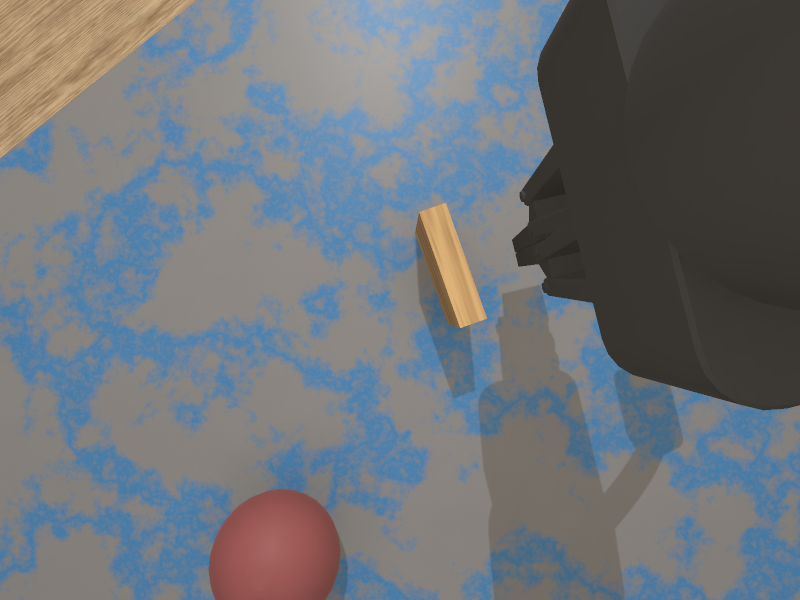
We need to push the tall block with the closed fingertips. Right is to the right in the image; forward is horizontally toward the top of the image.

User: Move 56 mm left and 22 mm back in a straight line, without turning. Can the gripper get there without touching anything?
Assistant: No
